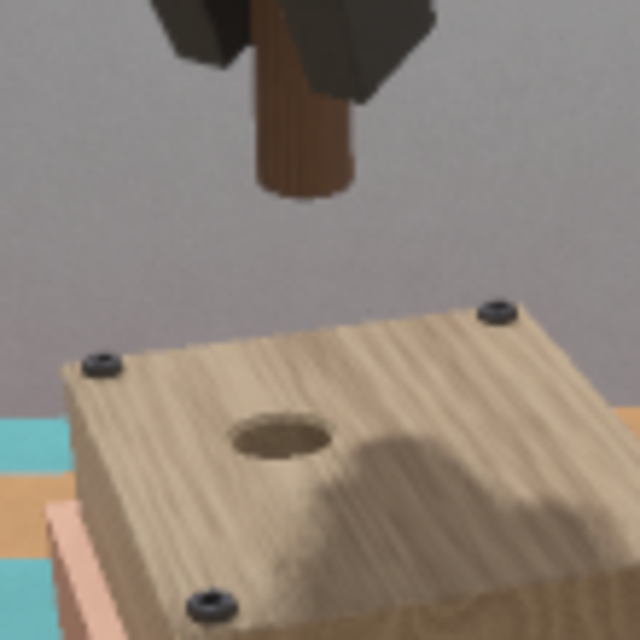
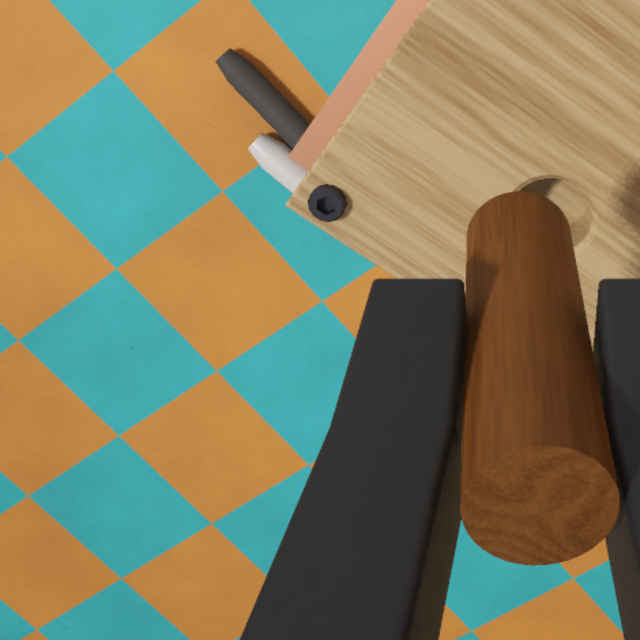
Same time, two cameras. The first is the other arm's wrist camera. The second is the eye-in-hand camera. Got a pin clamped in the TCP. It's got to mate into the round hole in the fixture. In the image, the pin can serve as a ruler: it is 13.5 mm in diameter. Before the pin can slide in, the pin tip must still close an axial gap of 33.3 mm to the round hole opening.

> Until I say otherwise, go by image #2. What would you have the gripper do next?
Tilt the pin's tail end 5 deg left and 3 deg toward the camera, pivoting on its tip. Shift the pin 4.4 mm right and 12.4 mm away from the camera. Then push it straight in.
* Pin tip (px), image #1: (305, 179)
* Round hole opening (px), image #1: (281, 434)
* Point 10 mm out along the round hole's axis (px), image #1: (276, 369)
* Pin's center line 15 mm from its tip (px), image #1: (302, 76)
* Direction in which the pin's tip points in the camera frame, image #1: [-0.03, 0.81, 0.59]
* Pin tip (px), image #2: (518, 238)
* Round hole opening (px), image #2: (550, 219)
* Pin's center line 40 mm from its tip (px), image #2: (535, 452)
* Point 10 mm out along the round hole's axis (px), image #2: (549, 246)
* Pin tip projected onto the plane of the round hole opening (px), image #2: (529, 147)
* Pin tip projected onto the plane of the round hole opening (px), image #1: (318, 399)

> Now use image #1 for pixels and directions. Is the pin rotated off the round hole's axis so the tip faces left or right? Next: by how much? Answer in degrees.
Left, 2 deg

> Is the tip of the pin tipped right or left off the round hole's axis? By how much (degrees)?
Left, 2 deg
